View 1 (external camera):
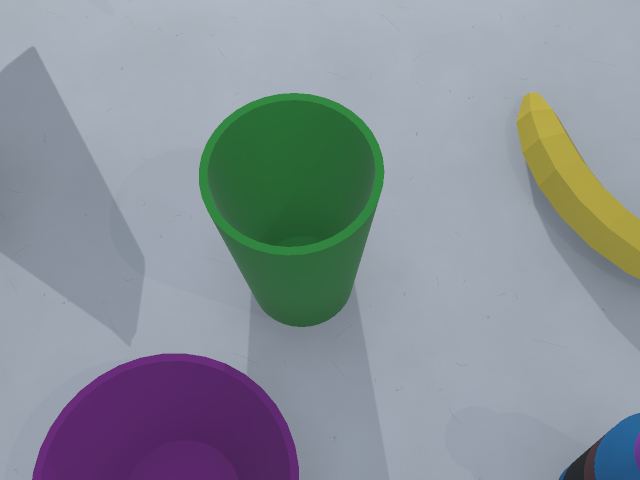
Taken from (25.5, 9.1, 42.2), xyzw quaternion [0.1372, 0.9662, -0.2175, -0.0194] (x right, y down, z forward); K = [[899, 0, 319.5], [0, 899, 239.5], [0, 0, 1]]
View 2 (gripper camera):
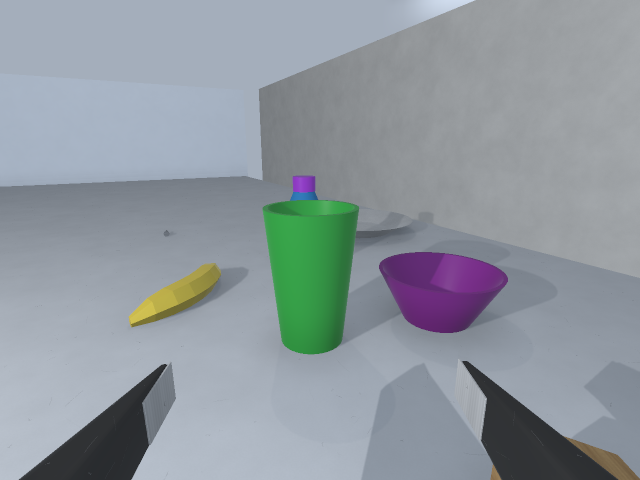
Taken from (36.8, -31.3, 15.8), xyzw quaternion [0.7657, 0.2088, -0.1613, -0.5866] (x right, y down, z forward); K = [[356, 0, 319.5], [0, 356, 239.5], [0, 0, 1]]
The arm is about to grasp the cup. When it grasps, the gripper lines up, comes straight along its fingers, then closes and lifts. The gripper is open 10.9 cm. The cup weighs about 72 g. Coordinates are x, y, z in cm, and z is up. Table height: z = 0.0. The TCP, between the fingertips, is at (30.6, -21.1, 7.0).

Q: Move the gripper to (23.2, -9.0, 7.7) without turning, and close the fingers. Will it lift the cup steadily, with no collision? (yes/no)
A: yes
